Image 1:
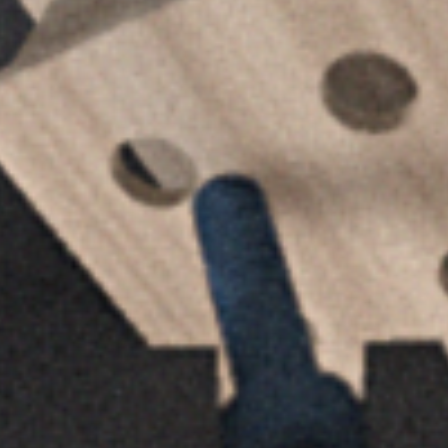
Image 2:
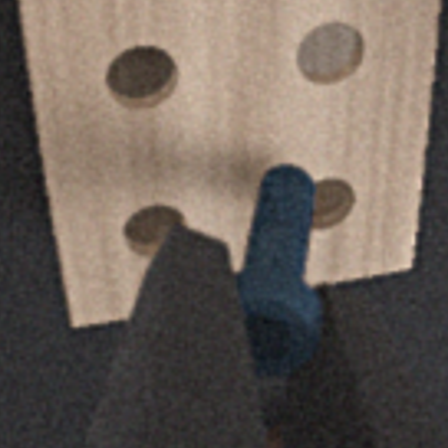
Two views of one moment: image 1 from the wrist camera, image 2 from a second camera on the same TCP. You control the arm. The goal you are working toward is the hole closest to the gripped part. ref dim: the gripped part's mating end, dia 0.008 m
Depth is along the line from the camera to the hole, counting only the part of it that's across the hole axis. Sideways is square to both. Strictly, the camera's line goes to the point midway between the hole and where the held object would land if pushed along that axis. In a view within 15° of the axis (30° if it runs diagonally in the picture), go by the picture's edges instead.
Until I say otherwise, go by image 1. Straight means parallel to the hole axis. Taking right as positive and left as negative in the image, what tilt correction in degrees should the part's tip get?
19.6°
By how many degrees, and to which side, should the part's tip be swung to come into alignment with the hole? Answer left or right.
19.6 degrees, right
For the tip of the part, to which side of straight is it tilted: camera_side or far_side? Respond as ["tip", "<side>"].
["tip", "far_side"]
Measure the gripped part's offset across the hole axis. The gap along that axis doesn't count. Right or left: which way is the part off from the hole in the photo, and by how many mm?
Right, 8 mm
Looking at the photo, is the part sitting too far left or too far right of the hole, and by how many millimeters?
Too far right, 8 mm
